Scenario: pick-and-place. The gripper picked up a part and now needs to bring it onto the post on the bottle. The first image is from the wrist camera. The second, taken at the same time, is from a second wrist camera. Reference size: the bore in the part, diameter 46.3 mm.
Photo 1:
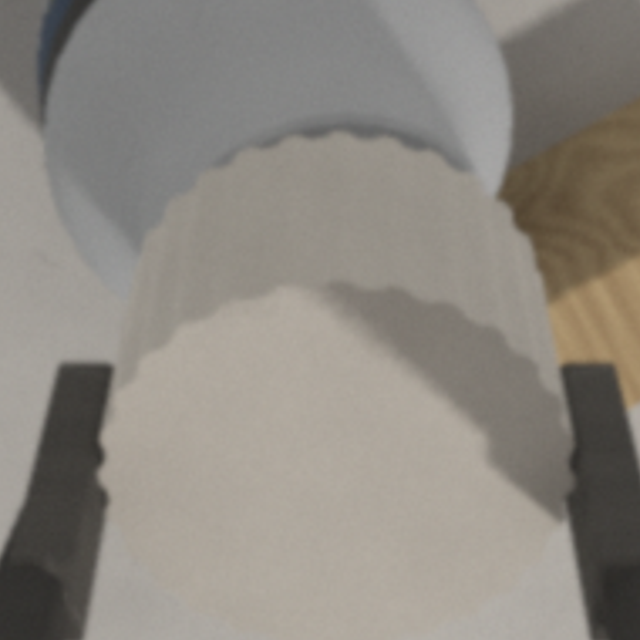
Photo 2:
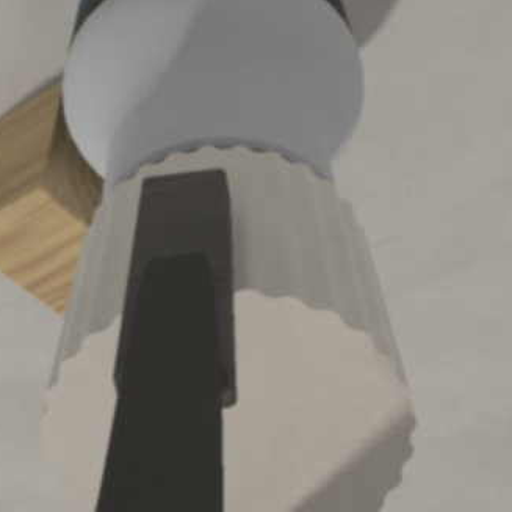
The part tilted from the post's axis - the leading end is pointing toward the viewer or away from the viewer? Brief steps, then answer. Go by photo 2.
If it were straight, the part would be seen about 54° from end-on
It's seen about 42° from end-on
Its back end leans 54 - 42 = 12° toward the viewer, so its leading end points away from the viewer
Answer: away

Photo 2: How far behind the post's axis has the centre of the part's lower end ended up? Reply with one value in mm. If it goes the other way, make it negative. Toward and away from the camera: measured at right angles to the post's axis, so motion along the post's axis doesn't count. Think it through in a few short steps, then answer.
Photo 2: leading end at x=224, y=270, post at x=220, y=230
Photo 1: leading end at x=336, y=314, post at x=332, y=275
Let g be the gap along the axis, d the offset away from photo 2's camera, and s the offset to the right in photo 2
s ≈ 0.3 mm
In photo 2 it looks 6.6 mm out along the axis: 0.78 g + 0.63 d = 6.6
In photo 1 it looks -1.2 mm across the axis (right is positive): 0.92 d + 0.38 s = -1.2
Solving: g = 9.6 mm, d = -1.4 mm
Answer: -1.4

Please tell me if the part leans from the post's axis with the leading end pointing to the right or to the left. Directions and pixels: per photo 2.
right
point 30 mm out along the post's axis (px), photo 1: x=384, y=416
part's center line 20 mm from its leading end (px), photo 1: x=336, y=415
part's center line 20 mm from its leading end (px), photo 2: x=226, y=368
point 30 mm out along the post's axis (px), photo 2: x=229, y=394
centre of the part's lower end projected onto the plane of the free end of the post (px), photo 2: x=222, y=225
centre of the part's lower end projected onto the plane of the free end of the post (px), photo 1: x=321, y=273
